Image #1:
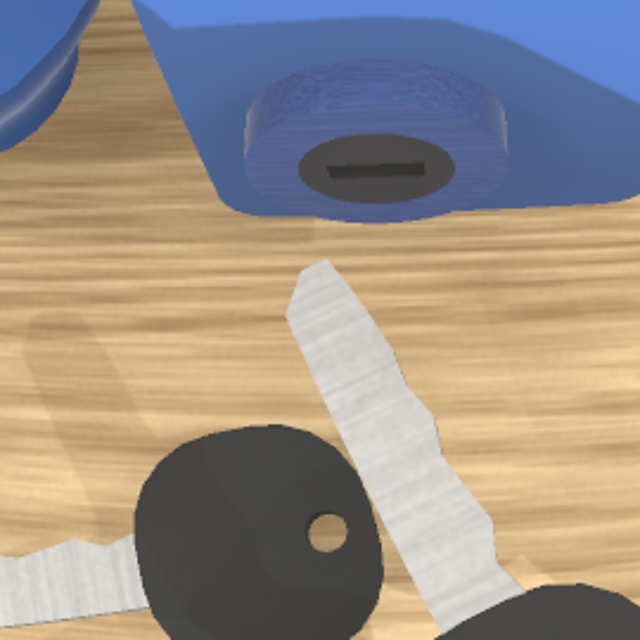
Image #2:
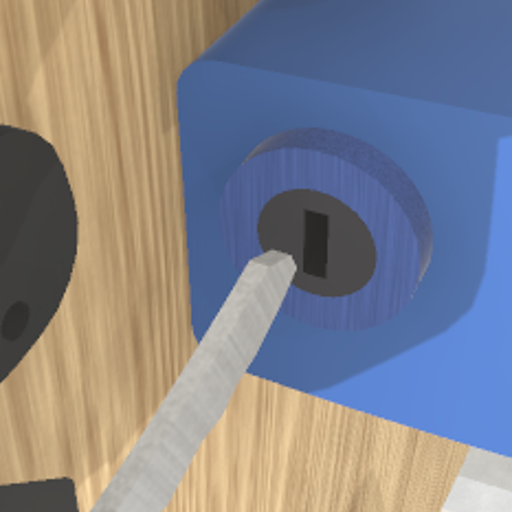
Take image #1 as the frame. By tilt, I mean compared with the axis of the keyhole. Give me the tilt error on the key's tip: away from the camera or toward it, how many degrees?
Toward the camera, 2.3°
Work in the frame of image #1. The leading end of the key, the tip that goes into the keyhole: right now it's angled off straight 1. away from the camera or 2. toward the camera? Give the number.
2
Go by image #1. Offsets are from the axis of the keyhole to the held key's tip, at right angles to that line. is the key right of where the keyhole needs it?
no
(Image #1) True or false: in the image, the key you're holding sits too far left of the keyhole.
True
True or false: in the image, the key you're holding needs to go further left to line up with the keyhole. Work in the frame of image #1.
False
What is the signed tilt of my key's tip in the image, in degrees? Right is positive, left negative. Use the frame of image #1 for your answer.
-23.7°
